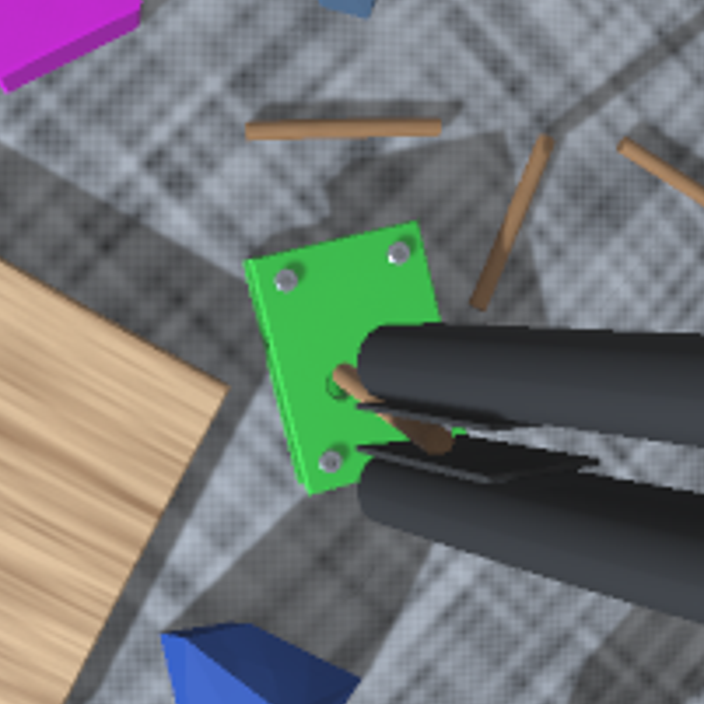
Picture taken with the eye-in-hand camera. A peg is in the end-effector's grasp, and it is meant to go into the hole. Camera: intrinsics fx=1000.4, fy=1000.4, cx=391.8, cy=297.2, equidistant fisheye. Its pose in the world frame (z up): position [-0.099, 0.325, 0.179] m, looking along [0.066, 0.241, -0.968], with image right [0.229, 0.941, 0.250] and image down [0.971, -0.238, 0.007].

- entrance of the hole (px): x=341, y=384
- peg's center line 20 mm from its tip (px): x=385, y=403
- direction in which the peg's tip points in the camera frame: [-0.36, -0.15, 0.92]
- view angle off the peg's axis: 23°
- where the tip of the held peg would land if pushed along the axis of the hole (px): x=322, y=365
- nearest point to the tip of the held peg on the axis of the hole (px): x=366, y=395
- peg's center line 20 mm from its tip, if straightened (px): x=371, y=385
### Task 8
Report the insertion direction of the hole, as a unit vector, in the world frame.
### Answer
[0.00, 0.00, -1.00]
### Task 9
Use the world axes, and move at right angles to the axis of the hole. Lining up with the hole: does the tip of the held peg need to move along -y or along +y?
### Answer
+y
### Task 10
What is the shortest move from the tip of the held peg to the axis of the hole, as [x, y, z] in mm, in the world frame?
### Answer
[4.5, 2.8, 0.0]
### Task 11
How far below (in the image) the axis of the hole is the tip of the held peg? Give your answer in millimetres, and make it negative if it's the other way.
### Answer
-4
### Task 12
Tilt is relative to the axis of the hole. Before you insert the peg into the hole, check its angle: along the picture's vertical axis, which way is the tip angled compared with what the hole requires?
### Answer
Up
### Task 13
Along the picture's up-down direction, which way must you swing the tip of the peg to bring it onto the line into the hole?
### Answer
Downward
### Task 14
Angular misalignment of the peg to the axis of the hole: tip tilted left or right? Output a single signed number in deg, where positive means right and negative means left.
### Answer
-7
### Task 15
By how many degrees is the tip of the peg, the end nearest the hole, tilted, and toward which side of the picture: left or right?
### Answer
7° to the left
